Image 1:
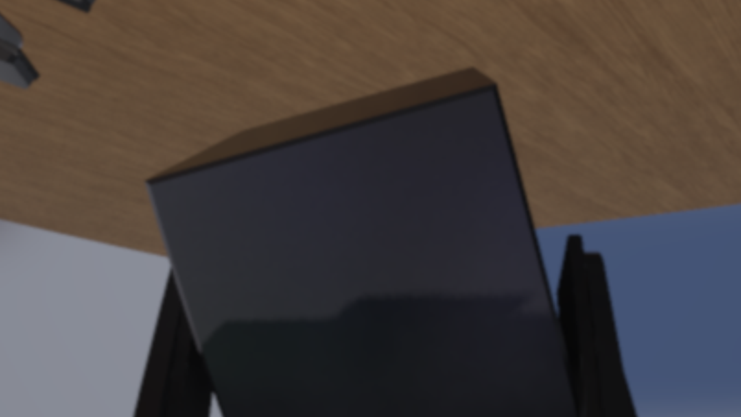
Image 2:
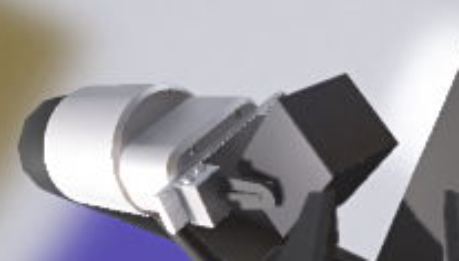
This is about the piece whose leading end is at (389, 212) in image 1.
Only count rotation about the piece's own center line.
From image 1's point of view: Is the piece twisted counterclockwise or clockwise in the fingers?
Counterclockwise
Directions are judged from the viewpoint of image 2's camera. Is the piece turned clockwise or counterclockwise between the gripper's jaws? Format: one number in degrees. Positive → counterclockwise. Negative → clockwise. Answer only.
-15
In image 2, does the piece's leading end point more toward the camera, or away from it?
Toward
